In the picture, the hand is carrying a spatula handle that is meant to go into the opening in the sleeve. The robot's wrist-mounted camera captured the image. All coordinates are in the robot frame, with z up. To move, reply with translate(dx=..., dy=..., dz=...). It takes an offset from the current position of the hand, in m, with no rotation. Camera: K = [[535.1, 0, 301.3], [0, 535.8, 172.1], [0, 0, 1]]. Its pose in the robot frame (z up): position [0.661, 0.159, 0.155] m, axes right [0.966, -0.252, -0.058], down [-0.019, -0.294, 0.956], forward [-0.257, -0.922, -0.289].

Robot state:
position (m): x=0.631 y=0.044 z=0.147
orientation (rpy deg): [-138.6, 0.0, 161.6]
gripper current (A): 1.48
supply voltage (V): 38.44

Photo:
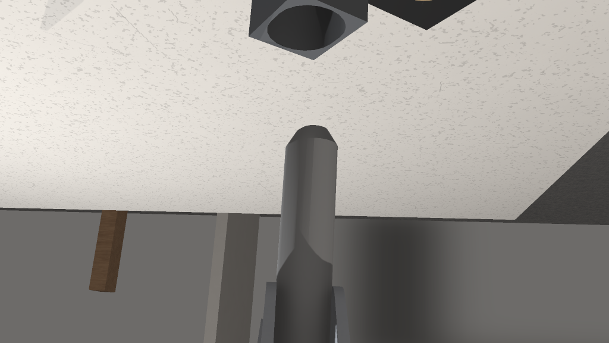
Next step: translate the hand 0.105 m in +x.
translate(dx=0.105, dy=0.000, dz=0.000)
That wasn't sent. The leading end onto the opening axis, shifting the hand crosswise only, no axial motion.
translate(dx=-0.003, dy=0.001, dz=0.000)
